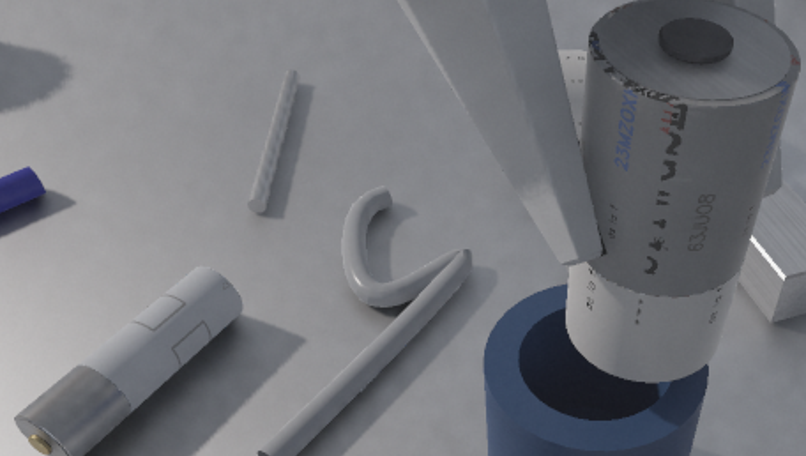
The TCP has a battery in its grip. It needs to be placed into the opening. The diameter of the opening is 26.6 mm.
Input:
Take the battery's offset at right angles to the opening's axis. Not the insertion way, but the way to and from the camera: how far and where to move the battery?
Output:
3.0 mm closer to the camera

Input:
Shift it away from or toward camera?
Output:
Toward

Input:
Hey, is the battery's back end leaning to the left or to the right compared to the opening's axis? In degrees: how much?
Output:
right, 1.4°

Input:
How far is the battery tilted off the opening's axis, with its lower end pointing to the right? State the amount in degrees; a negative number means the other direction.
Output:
-1.4

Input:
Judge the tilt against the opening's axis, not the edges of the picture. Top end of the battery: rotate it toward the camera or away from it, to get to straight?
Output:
Away

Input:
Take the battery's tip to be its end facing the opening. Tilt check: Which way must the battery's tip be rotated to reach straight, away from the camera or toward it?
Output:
The tip must be rotated 1.6° toward the camera.
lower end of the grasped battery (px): x=643, y=322
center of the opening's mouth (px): x=596, y=358
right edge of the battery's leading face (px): x=720, y=333
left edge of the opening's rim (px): x=519, y=349
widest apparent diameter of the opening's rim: 156 px
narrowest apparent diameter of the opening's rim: 115 px
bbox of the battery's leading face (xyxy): [565, 269, 720, 383]
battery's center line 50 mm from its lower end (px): x=694, y=45
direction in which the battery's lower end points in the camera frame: [-0.06, 0.66, 0.75]
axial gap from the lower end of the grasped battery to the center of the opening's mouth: 7.0 mm
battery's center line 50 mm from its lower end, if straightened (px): x=685, y=38
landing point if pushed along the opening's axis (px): x=639, y=351
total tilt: 2.1°
